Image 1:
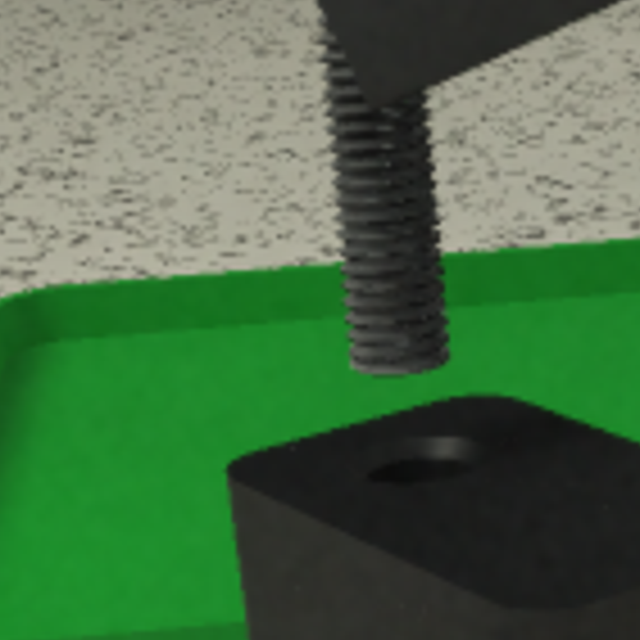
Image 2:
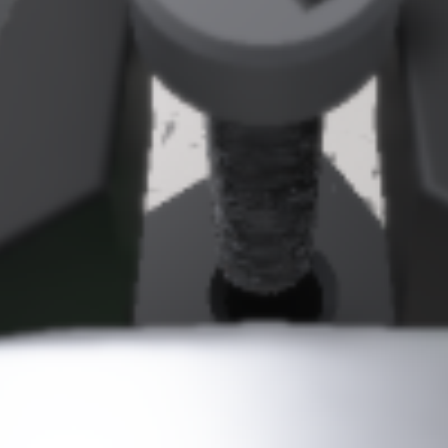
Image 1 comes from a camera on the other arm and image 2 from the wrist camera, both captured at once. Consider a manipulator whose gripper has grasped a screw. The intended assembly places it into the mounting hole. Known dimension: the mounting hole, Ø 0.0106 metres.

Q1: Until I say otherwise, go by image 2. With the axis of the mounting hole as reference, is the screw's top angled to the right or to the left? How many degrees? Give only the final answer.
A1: 2° right
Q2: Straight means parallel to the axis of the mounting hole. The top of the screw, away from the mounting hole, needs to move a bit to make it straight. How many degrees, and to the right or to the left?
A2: 2° to the left
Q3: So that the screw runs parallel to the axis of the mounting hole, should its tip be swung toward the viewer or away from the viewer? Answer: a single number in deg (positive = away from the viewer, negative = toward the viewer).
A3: -1
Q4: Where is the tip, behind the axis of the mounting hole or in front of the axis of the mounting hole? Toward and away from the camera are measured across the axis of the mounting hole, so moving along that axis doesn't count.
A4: behind
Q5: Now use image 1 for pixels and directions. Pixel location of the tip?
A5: [400, 363]
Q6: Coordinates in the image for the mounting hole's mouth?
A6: [418, 459]
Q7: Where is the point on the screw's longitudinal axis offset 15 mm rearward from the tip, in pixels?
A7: [386, 205]
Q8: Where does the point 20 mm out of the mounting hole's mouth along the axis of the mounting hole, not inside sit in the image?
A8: [398, 257]
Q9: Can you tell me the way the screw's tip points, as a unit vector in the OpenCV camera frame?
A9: [0.05, 0.90, 0.43]
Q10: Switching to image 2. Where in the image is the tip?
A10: [264, 250]
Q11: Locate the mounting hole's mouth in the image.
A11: [273, 293]
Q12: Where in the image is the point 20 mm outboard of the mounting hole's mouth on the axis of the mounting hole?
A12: [268, 214]
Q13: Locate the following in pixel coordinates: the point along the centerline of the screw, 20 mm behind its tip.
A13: [264, 159]
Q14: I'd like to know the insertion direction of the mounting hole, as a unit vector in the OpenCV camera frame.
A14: [0.03, 0.62, 0.79]
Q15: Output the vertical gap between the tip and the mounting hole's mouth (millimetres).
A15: 10.0
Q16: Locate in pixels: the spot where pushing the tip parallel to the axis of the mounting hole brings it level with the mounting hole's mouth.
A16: [267, 287]
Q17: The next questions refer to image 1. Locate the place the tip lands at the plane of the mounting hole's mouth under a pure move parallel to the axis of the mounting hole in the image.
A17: [410, 462]
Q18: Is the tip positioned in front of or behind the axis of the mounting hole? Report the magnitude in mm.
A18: 0.7 mm in front
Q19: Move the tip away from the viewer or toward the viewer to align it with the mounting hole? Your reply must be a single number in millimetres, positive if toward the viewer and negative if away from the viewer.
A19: -0.7
